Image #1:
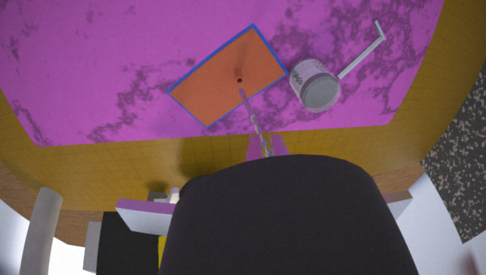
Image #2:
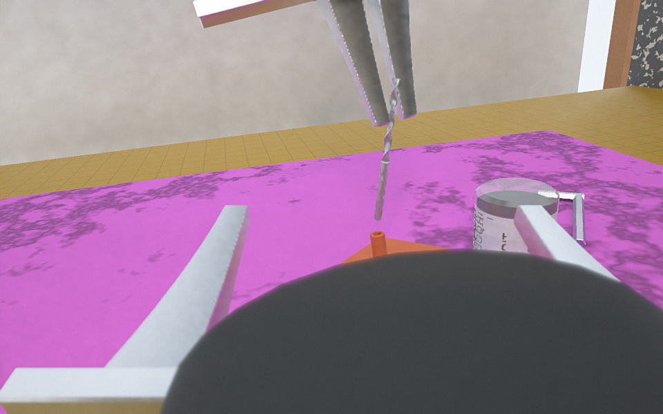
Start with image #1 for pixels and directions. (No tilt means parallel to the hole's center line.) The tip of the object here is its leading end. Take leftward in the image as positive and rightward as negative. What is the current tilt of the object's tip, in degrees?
8.4°
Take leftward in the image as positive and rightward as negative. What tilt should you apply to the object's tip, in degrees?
-8.4°
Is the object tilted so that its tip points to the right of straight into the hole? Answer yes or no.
no
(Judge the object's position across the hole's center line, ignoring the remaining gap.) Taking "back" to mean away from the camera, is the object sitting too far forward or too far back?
too far back
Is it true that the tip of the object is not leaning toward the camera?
No
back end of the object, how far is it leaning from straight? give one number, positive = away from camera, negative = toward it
+12.8°
